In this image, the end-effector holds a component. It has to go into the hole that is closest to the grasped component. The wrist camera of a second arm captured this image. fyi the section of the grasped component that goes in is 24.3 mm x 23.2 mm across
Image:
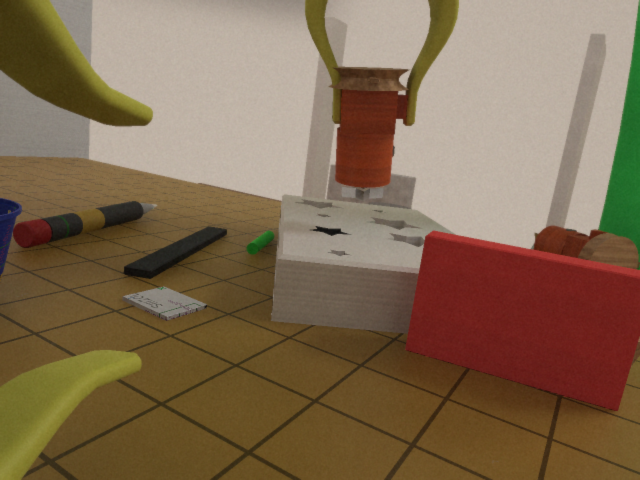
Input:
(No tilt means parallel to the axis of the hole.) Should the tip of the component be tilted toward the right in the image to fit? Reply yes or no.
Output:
no
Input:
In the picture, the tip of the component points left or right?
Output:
right
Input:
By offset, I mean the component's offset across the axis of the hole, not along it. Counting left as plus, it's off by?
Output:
-16.1 mm
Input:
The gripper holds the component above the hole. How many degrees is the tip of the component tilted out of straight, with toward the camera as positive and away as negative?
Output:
-9°
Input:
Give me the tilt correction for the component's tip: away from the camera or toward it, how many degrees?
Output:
Toward the camera, 9°
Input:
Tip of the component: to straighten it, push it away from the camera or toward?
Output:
Toward
